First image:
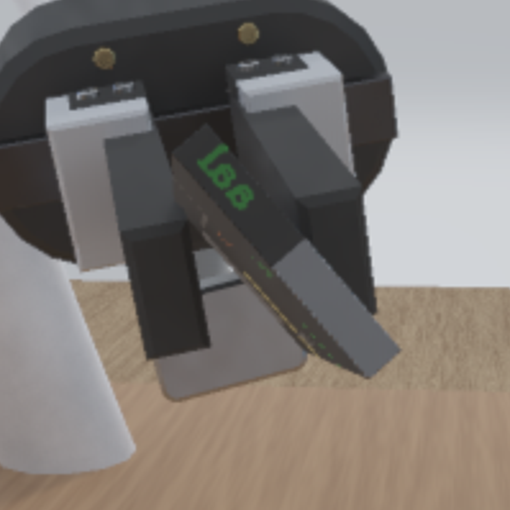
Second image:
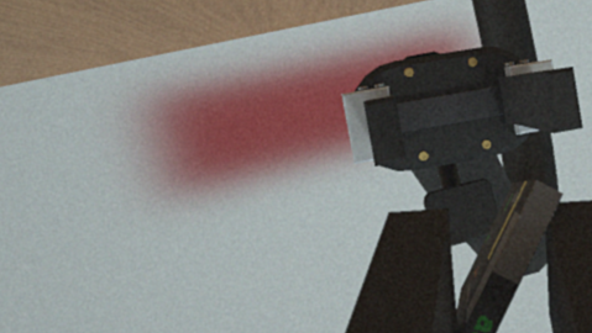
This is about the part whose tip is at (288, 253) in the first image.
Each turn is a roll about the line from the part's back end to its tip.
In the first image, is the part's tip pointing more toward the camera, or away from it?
toward
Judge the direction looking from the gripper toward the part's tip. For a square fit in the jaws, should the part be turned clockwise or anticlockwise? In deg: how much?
30° anticlockwise
